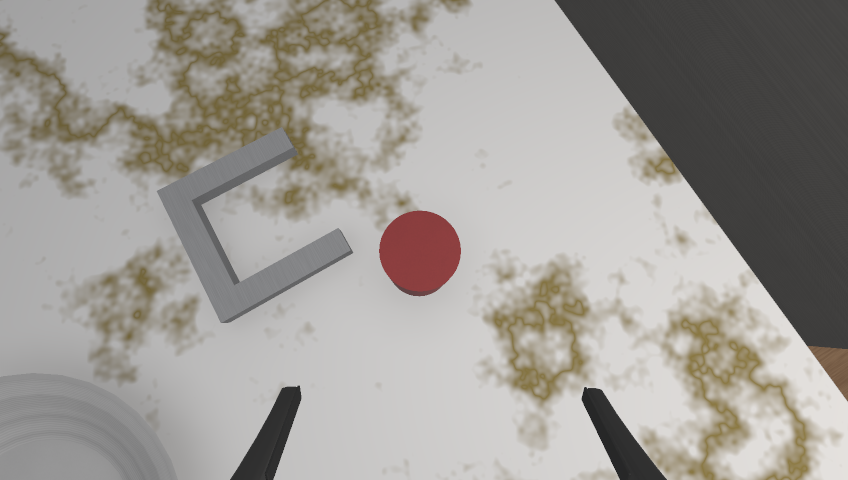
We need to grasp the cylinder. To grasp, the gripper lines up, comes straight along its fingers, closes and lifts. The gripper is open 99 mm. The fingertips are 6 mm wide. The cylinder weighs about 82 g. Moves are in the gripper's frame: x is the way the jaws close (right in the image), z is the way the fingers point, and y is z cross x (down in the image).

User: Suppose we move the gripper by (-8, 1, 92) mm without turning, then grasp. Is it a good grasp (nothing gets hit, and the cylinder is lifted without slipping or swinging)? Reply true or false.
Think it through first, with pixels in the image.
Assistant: Open fingertips: (330, 268) and (505, 269)
Their height above the table: 46 mm
Way in: clear.
The fingers overlap it by 21 mm from their tips.
Width at the pads: 40 mm
Once gripped, the pads press on it about 15° from head-on.
Weight: about 82 g
Center of mass: (419, 258)
The pads can hold that.
Answer: true

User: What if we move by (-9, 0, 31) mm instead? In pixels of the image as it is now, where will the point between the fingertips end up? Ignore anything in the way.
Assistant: (417, 335)

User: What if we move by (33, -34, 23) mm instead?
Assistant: (532, 276)

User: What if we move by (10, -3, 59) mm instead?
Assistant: (456, 293)

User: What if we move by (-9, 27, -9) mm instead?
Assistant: (415, 467)
